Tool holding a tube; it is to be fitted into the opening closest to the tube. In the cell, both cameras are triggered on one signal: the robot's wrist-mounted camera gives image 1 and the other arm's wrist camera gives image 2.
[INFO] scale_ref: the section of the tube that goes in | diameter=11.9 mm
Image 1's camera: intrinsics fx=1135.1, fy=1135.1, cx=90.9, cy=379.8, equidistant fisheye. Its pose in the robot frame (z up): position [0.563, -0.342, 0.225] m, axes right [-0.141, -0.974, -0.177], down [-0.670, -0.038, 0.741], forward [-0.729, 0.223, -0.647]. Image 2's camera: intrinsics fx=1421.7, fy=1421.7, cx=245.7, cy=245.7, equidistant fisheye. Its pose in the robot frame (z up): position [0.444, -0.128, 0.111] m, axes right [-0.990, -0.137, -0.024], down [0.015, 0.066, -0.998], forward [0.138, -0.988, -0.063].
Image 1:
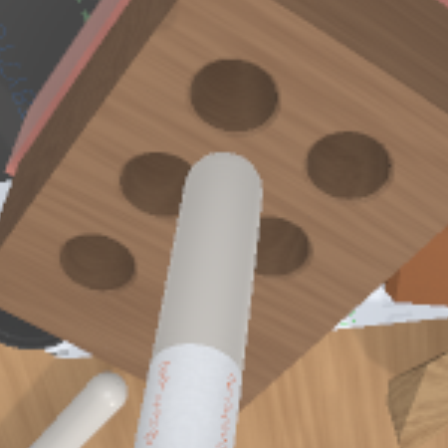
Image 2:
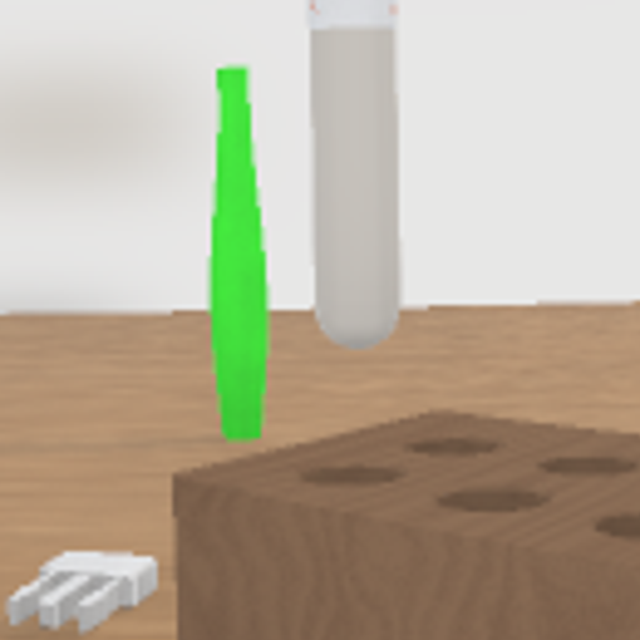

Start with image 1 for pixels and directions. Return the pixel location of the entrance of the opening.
x=233, y=98

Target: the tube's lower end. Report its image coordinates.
x=226, y=167

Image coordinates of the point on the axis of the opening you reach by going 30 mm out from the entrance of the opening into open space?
x=216, y=212

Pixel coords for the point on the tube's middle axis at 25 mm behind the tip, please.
x=210, y=276

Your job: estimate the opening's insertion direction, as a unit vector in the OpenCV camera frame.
[0.18, -0.74, 0.65]

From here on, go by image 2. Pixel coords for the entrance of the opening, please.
x=351, y=472

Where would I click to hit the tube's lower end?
x=358, y=347

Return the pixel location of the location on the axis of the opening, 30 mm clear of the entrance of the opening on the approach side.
x=347, y=259

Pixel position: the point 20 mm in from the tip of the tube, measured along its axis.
x=356, y=203

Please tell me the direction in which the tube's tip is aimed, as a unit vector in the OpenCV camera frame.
[0.02, 1.00, 0.06]

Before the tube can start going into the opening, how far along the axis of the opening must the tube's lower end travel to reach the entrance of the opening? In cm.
1.77 cm

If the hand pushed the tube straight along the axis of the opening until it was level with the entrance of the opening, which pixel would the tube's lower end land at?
x=359, y=472

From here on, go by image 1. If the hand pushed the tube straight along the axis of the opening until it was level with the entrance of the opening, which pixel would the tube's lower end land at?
x=236, y=104

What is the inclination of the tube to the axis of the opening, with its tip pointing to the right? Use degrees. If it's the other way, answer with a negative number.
0

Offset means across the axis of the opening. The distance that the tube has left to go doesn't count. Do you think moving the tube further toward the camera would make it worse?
No

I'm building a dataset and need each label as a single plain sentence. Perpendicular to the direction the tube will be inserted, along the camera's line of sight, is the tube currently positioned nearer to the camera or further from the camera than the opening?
It is positioned further from the camera.
